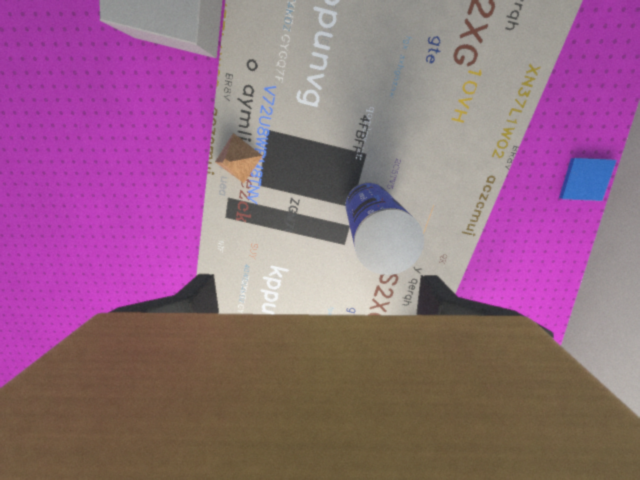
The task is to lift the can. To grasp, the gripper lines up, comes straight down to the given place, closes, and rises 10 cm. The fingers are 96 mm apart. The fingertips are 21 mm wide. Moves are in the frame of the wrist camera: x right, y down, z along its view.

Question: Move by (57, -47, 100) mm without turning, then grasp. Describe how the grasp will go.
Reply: It's held firmly, and lifts cleanly.

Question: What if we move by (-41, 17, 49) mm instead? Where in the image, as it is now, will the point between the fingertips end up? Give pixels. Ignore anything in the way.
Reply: (253, 306)

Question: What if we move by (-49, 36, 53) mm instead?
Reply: (242, 335)

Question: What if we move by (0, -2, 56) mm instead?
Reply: (317, 276)

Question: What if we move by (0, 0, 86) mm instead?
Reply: (317, 273)

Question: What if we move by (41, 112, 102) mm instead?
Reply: (368, 408)

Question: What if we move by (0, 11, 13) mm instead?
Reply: (316, 311)

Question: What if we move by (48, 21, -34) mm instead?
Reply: (447, 367)

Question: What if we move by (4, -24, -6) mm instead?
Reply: (324, 243)
